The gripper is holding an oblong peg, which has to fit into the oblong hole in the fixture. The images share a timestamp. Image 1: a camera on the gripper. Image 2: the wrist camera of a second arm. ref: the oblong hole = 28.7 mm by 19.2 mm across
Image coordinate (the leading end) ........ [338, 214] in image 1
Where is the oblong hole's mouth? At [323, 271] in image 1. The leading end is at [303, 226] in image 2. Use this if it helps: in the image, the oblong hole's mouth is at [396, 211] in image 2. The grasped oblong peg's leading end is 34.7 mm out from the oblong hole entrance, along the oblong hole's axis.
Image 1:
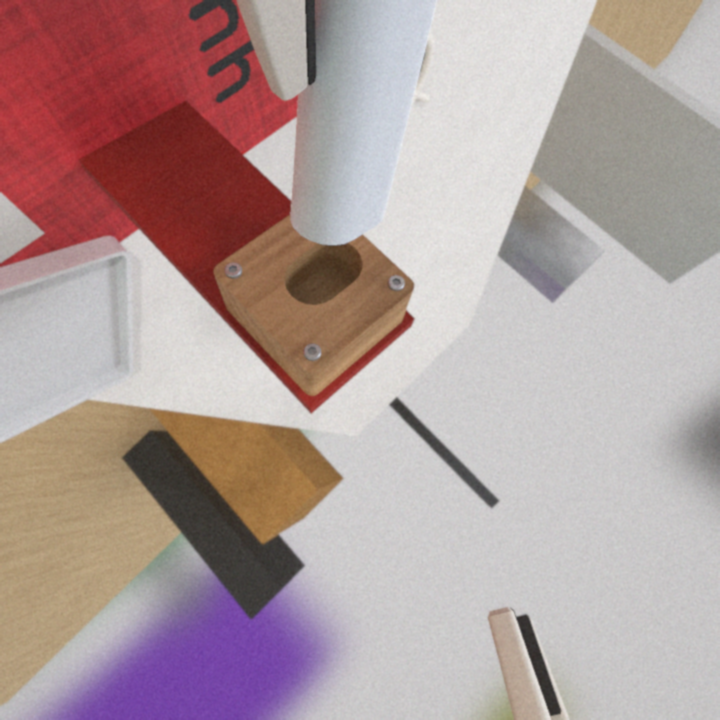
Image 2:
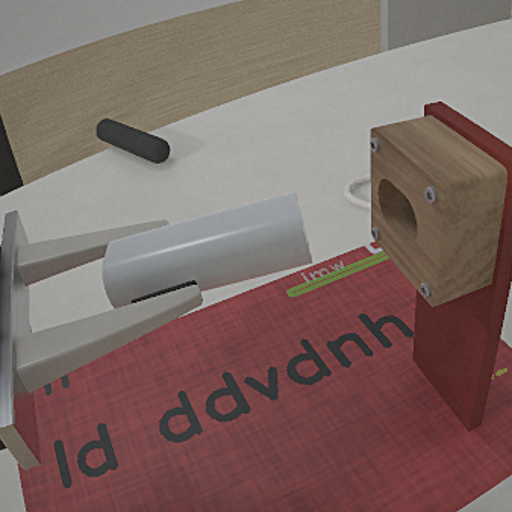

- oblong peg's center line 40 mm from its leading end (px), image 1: [364, 51]
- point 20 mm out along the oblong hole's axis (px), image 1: [325, 235]
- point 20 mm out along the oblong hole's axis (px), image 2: [345, 226]
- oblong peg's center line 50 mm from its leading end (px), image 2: [160, 263]
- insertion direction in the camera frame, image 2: [0.88, -0.28, 0.39]
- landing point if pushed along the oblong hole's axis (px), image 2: [396, 199]
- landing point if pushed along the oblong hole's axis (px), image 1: [334, 280]

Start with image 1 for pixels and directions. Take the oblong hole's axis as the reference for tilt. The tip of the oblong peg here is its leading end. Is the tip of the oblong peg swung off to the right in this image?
No.

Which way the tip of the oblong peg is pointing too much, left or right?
It points too much to the left.

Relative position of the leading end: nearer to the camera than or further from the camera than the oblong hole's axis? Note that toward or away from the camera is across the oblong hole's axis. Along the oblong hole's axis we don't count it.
nearer

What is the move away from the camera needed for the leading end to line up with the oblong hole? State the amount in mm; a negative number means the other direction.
3

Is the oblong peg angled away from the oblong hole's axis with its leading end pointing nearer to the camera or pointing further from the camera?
nearer

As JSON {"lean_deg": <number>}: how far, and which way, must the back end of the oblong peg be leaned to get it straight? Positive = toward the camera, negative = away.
{"lean_deg": 15}

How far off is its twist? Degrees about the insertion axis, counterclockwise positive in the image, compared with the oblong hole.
+3

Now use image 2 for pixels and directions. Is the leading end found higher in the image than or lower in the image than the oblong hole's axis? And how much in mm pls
higher, 4 mm

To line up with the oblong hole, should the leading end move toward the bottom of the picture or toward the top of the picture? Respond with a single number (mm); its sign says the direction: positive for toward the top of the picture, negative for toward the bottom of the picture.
-4
